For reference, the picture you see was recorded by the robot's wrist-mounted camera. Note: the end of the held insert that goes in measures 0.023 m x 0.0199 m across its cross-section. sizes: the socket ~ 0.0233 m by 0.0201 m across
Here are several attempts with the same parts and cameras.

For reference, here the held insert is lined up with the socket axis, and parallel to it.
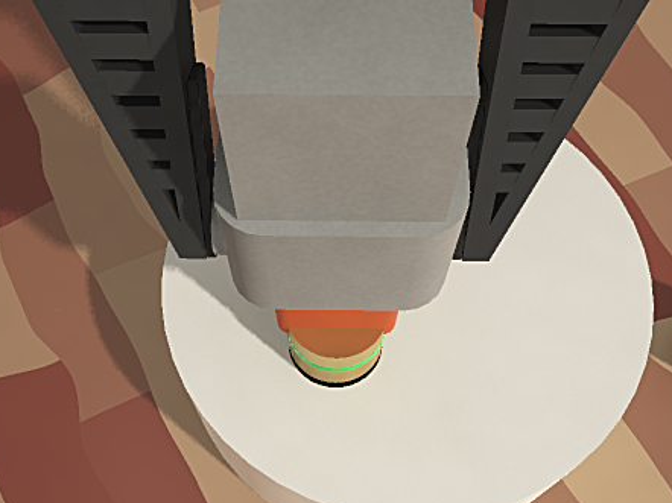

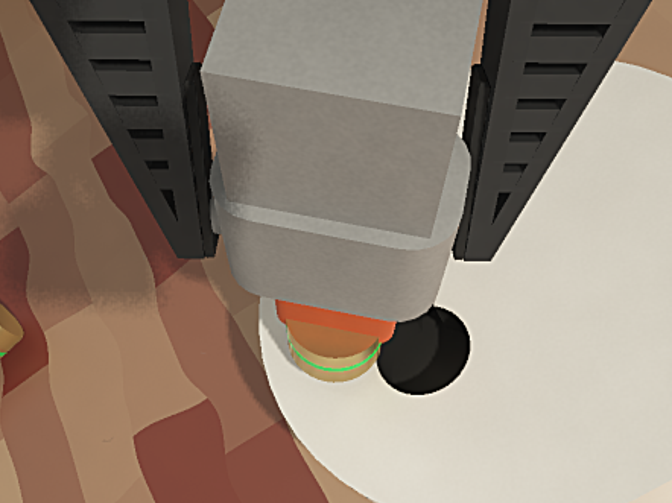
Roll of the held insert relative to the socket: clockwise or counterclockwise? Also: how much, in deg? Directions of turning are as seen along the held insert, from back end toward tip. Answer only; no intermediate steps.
clockwise, 11°
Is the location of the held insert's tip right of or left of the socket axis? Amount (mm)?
left, 18 mm
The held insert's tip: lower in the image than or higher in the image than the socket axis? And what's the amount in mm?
higher, 4 mm
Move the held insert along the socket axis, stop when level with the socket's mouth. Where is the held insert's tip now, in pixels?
x=341, y=347

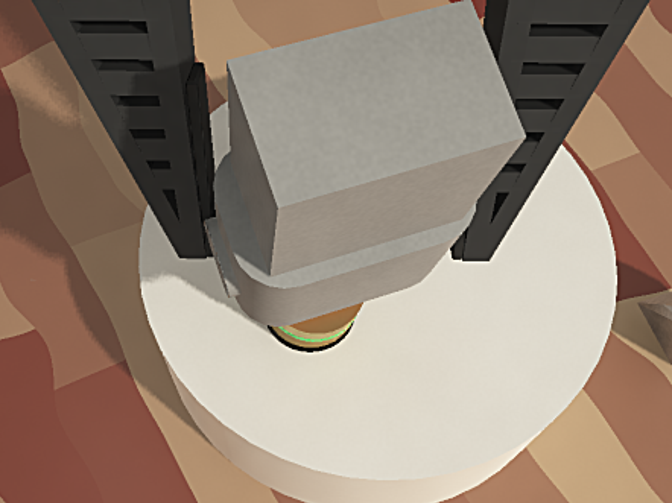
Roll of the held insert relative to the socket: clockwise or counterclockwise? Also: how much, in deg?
counterclockwise, 21°
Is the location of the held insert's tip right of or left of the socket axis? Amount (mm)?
0 mm
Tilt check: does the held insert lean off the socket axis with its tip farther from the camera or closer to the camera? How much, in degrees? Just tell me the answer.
farther, 12°
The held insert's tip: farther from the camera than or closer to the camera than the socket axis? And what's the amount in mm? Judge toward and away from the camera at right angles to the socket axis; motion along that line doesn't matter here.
0 mm
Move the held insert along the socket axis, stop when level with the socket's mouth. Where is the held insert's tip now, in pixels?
x=309, y=310

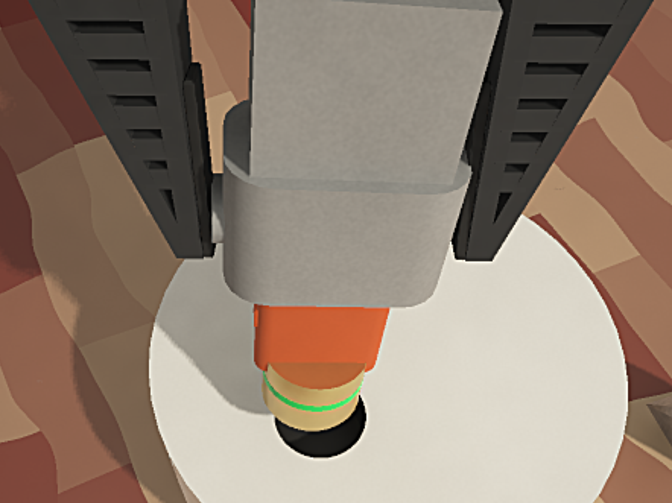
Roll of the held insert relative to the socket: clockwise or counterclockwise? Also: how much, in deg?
counterclockwise, 4°
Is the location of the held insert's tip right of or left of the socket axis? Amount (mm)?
left, 3 mm
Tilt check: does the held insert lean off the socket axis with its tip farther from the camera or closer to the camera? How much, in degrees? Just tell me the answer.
closer, 10°
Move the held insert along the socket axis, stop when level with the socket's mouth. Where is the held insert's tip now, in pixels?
x=308, y=414

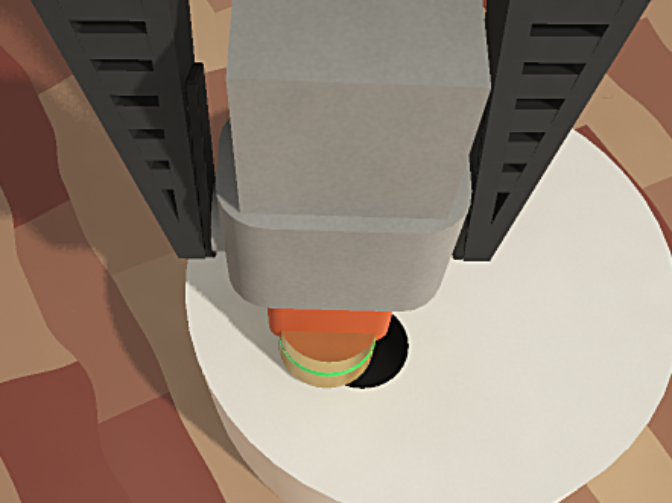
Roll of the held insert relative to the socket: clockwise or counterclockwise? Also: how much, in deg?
0°
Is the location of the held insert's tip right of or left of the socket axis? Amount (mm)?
left, 7 mm
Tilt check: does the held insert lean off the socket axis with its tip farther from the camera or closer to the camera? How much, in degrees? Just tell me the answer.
closer, 2°
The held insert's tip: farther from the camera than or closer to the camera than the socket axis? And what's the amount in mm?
closer, 1 mm
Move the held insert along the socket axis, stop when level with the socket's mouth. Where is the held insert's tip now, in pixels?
x=325, y=347
